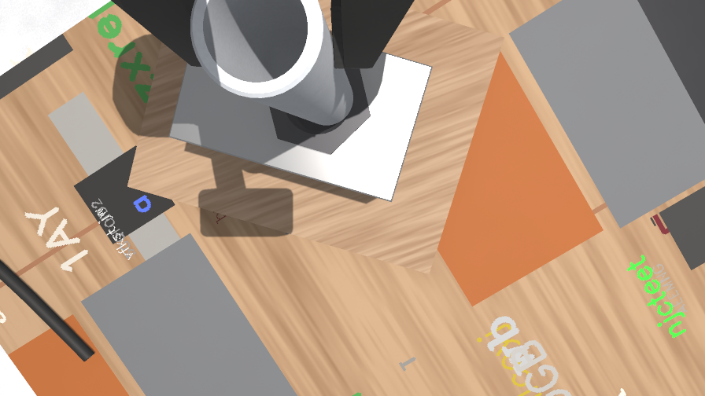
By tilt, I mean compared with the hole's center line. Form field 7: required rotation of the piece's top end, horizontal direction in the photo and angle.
Right, 2°
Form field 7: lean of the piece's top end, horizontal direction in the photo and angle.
Left, 2°
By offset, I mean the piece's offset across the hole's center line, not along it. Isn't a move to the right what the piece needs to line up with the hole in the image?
No
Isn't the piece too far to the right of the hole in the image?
Yes
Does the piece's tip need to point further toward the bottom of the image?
Yes
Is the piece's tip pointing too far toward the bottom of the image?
No
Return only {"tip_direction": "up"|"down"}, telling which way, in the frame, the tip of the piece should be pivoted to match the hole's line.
{"tip_direction": "down"}
